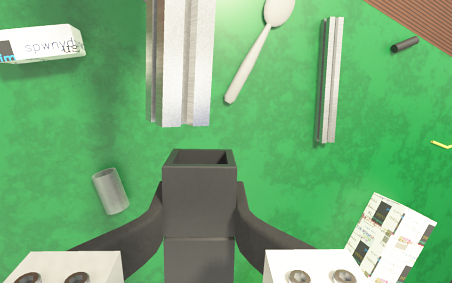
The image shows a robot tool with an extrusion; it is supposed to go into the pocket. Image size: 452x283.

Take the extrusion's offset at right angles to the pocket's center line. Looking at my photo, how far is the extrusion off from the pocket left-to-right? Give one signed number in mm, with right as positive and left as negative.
-7.7 mm

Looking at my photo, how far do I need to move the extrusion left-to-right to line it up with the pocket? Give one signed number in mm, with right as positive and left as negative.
+7.7 mm

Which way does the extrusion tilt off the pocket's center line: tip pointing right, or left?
left

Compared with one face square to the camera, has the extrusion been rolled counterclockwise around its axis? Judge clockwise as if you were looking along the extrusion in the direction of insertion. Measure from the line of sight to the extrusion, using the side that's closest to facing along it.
yes

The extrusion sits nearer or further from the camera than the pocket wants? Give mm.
Further, 4.8 mm.

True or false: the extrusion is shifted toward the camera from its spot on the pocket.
False

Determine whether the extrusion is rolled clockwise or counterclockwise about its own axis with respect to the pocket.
counterclockwise

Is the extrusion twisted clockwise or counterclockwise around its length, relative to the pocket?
counterclockwise

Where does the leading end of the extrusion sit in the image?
(176,122)

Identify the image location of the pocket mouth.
(201,156)

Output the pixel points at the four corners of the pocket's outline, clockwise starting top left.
(179,150), (225,150), (228,164), (172,163)

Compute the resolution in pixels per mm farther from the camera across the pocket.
0.9

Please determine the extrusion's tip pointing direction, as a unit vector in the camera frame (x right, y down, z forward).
[-0.07, 0.98, 0.20]

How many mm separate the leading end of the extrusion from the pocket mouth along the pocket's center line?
9.9 mm

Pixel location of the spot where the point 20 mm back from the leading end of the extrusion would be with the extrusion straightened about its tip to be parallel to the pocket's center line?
(175,56)

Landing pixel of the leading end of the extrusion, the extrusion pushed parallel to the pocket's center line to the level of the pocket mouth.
(176,152)
